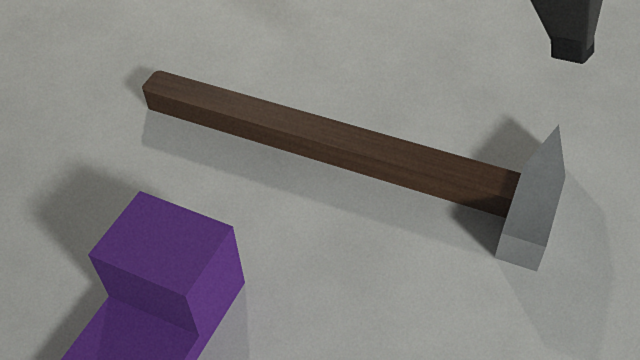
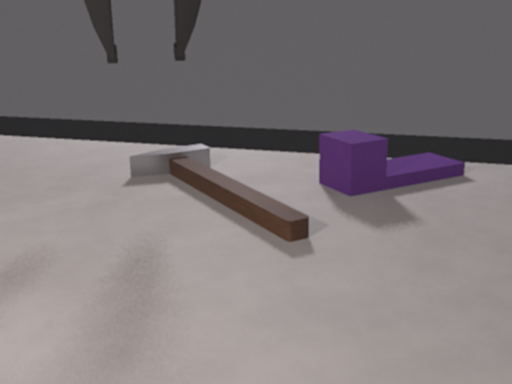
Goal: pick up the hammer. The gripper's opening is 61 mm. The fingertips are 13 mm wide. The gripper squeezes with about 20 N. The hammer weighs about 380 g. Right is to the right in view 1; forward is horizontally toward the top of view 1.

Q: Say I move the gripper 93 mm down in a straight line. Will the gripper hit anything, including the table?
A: No
